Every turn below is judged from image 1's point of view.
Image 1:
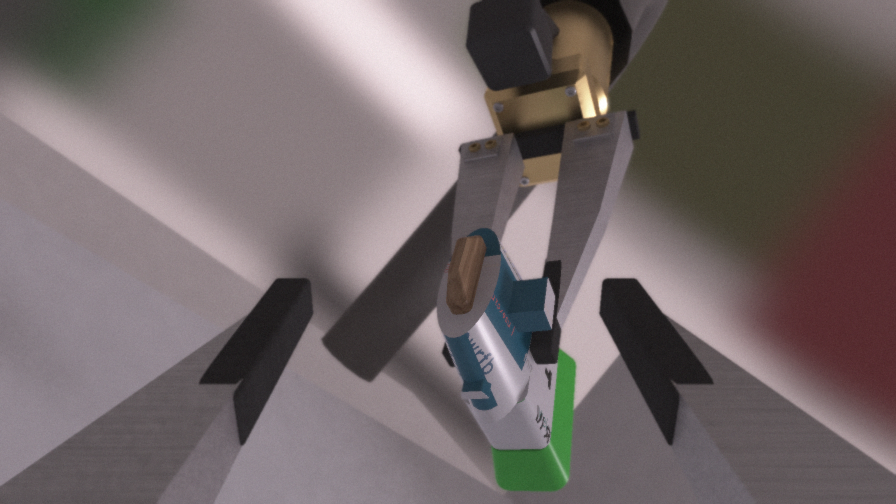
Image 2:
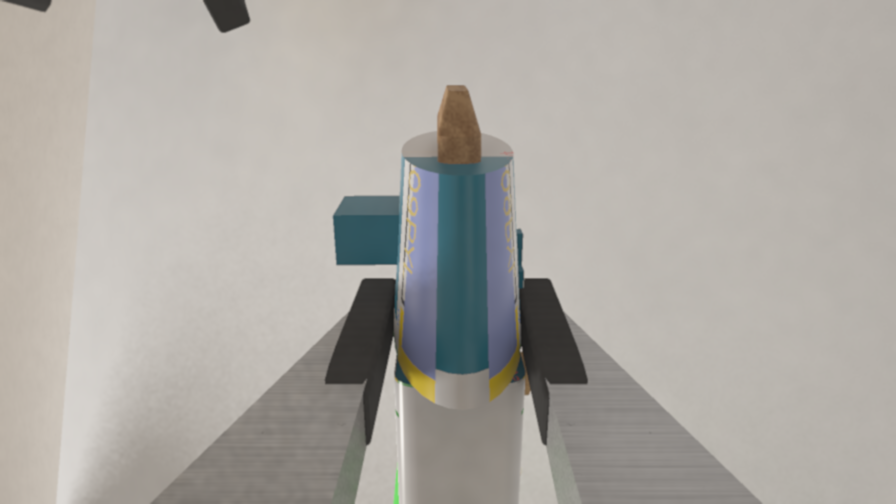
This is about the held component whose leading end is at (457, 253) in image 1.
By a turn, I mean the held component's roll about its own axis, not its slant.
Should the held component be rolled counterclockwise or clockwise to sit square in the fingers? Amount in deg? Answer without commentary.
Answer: clockwise, 2 degrees
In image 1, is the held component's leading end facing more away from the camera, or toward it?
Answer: toward
